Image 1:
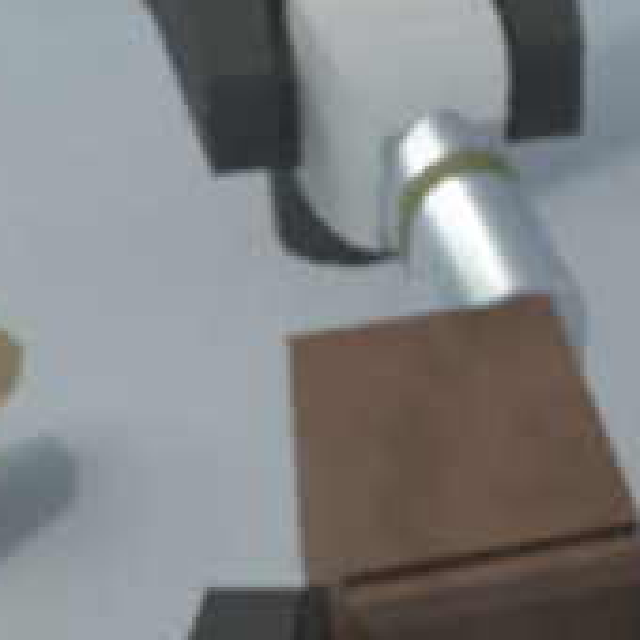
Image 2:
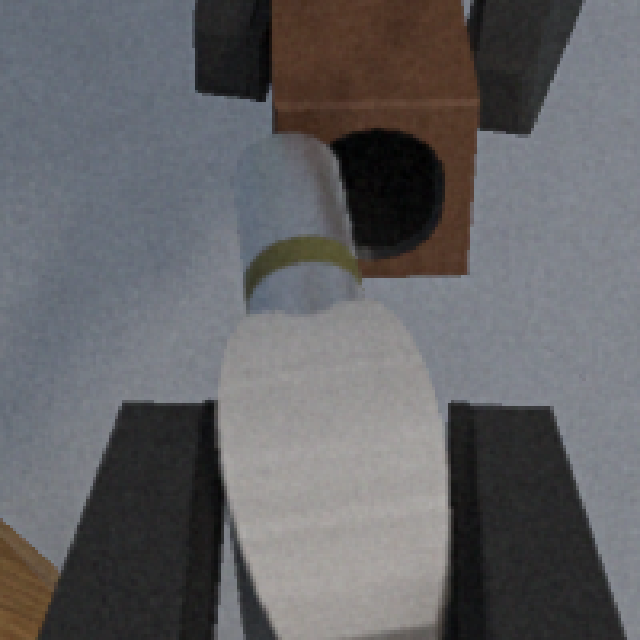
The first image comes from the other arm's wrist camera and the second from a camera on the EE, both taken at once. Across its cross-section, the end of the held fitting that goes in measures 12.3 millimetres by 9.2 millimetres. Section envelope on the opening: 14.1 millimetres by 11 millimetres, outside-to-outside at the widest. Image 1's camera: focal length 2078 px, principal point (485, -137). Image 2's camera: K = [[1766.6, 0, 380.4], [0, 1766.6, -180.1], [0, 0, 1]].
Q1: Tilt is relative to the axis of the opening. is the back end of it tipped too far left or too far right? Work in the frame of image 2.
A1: right
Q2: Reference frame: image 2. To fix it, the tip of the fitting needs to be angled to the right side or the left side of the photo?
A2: It needs to be angled to the right side.
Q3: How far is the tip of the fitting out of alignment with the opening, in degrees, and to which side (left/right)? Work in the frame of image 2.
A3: 5 degrees, left
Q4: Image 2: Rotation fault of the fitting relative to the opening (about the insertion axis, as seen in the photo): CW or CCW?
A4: CCW
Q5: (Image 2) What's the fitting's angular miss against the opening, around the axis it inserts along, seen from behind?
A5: 4 degrees counterclockwise
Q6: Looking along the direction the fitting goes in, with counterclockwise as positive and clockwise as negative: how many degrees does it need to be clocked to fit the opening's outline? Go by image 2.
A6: -4°
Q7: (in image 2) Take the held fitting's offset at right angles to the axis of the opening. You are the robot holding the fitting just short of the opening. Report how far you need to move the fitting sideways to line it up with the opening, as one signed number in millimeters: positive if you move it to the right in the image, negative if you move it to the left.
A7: +8 mm
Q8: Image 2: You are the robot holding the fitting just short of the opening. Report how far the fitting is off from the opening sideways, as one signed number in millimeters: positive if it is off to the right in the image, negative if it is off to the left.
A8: -8 mm
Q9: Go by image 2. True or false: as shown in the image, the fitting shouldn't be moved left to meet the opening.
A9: True
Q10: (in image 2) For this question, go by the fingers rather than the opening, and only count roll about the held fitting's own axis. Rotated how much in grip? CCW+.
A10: +4°
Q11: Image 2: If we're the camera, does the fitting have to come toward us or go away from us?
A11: away from us
